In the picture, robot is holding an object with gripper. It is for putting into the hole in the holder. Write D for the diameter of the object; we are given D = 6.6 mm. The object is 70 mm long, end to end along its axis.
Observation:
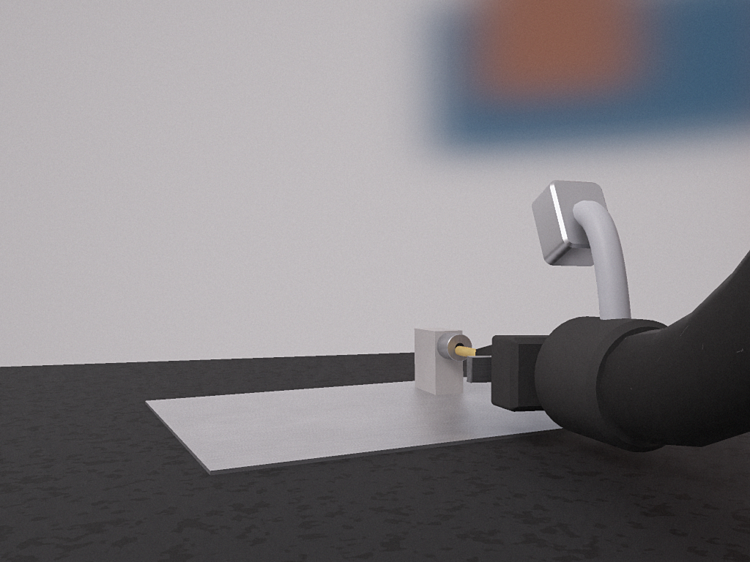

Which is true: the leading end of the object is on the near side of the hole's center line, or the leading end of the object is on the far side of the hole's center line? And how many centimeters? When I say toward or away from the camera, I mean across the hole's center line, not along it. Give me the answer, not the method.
near side, 0.1 cm
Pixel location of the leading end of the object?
(459, 350)
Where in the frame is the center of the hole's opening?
(459, 347)
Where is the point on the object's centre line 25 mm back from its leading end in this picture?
(473, 353)
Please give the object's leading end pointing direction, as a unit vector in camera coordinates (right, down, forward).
[-0.29, 0.02, 0.96]
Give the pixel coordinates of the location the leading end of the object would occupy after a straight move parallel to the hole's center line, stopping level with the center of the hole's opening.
(458, 350)
